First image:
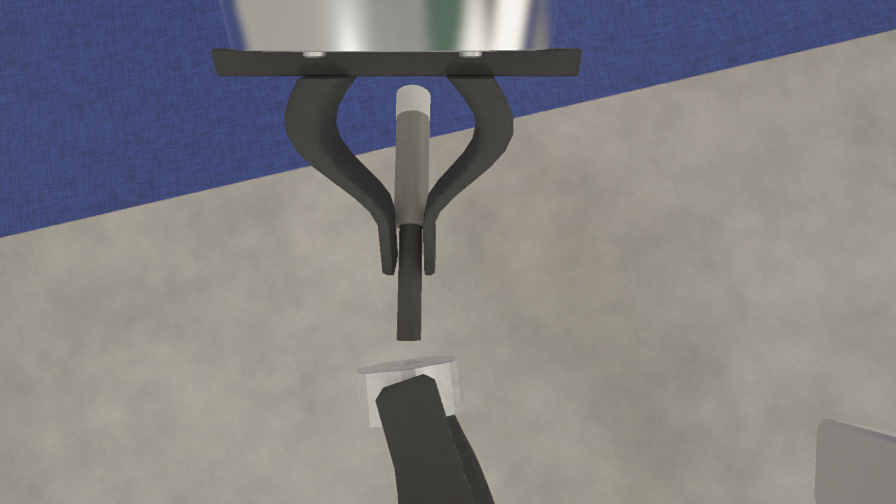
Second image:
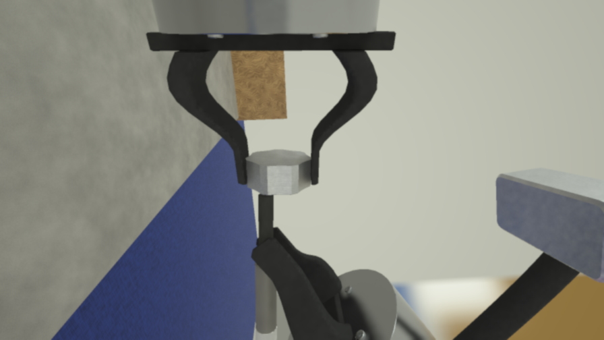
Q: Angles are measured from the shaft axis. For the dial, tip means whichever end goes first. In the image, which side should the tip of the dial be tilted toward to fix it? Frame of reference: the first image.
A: Right
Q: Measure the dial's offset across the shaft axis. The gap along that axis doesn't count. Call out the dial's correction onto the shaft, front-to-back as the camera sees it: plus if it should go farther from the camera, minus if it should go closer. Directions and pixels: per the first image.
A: +6.6 mm
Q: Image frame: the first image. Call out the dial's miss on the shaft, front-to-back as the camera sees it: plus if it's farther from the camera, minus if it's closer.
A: -6.6 mm
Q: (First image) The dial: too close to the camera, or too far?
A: Too close
